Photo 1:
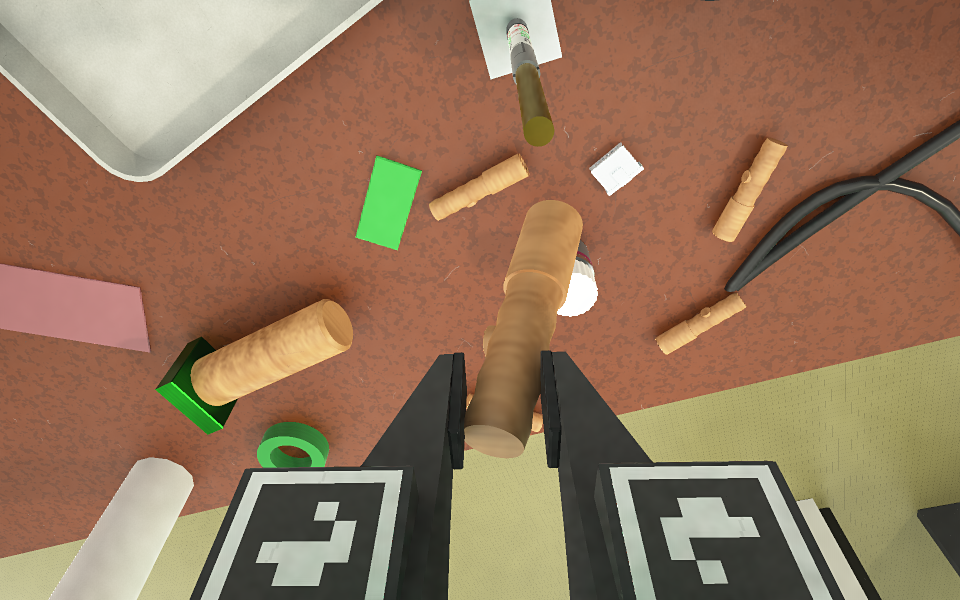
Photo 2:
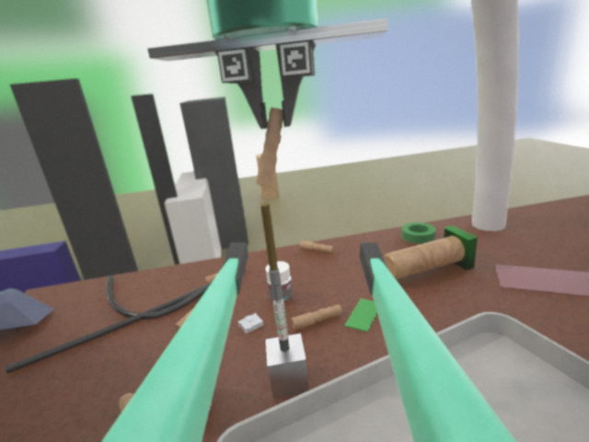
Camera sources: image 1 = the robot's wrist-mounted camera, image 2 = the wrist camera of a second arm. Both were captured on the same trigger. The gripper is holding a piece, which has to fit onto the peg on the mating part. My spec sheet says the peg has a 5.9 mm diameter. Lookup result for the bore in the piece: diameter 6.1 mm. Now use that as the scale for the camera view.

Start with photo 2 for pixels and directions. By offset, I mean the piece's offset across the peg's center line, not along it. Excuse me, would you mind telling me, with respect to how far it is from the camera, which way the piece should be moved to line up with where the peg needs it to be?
Nearer the camera
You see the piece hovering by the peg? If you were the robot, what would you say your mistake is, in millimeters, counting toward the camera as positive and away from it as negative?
-15.4 mm
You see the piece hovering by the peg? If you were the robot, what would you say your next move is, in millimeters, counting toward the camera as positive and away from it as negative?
+15.4 mm
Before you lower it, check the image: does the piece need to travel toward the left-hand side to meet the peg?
Yes
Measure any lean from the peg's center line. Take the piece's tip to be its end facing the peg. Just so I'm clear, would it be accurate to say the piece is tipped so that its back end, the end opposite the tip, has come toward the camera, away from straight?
No
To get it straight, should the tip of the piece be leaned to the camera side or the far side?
Lean it 10° to the far side.
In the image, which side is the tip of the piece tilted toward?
Left
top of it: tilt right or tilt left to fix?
left
